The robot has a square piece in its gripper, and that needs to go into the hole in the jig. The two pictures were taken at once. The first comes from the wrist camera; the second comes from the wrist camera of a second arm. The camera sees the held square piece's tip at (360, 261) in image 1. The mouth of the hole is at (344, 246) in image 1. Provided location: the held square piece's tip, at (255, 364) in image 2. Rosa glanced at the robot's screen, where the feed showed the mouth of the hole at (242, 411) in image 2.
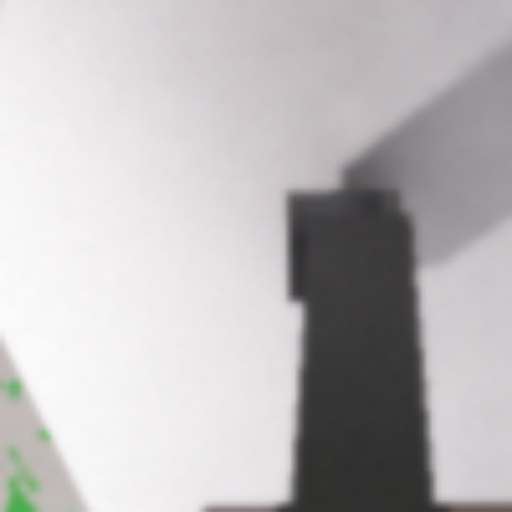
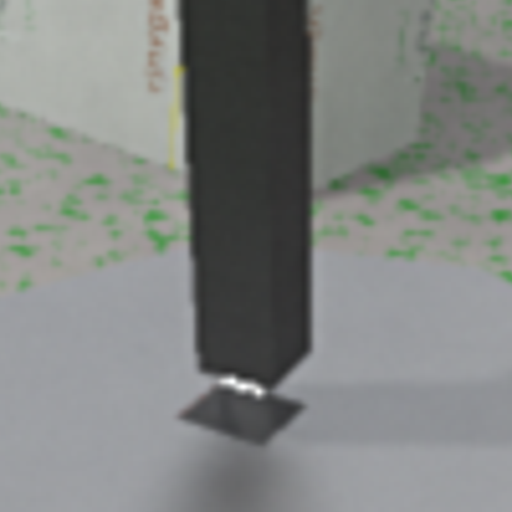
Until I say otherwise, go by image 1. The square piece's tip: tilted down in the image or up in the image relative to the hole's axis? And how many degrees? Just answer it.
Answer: up, 5°
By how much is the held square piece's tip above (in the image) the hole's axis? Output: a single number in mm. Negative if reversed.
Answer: 0.0
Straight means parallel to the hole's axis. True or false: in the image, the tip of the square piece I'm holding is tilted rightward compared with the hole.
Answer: True
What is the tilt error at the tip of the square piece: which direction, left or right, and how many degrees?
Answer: Right, 4°
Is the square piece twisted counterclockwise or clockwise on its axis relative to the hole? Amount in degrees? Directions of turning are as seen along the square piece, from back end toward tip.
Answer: 0°
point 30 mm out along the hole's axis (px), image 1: (362, 318)
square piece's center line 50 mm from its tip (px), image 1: (362, 453)
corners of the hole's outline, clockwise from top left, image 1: (286, 192), (400, 189), (400, 299), (289, 302)
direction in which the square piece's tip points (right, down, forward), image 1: [0.03, -0.40, 0.92]
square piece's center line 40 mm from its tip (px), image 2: (246, 50)
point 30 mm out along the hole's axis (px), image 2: (259, 188)
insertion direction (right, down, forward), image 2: [-0.11, 0.83, 0.55]
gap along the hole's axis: 7.1 mm
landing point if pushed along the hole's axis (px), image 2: (251, 414)
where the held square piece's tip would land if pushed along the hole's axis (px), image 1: (356, 246)
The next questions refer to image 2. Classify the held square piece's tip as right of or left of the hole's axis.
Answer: right
